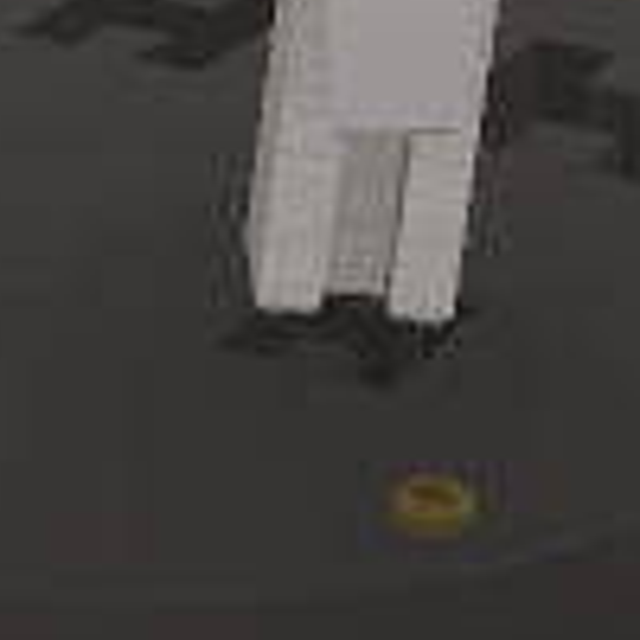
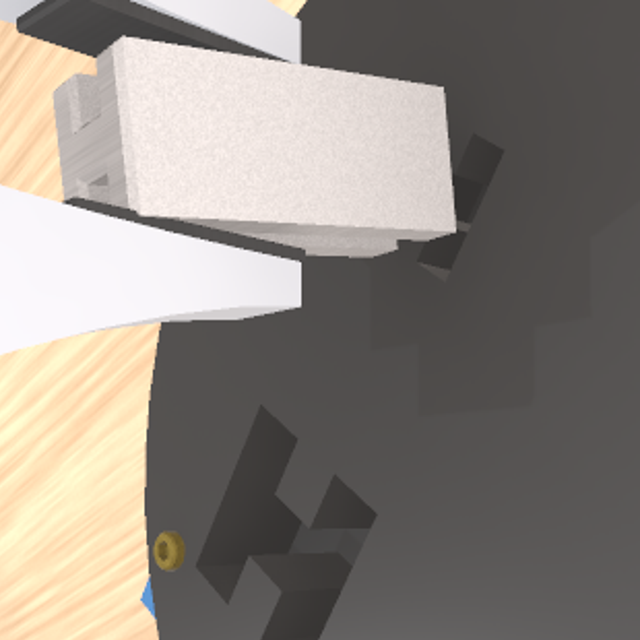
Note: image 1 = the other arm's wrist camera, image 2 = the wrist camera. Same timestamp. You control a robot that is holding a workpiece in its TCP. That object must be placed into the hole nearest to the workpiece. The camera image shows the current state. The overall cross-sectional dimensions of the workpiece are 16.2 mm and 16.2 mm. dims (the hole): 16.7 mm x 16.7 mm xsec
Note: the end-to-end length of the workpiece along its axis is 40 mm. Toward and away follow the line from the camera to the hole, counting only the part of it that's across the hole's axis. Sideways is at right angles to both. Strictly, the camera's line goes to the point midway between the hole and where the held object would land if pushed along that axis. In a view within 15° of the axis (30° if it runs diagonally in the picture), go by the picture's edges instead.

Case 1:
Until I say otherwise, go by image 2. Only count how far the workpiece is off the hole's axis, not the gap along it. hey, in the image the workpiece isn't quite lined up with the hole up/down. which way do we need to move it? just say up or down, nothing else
down
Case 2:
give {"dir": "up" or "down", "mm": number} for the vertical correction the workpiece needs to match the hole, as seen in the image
{"dir": "down", "mm": 0.8}
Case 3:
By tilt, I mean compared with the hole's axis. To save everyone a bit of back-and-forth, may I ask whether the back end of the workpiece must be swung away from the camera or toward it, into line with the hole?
Toward
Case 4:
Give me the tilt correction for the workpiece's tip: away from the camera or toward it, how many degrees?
Away from the camera, 4.5°
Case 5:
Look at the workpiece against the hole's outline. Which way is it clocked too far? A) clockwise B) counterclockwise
B
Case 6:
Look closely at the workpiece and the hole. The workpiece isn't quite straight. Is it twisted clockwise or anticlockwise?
anticlockwise
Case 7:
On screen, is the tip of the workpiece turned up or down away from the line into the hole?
up
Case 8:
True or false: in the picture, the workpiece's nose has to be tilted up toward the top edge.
False
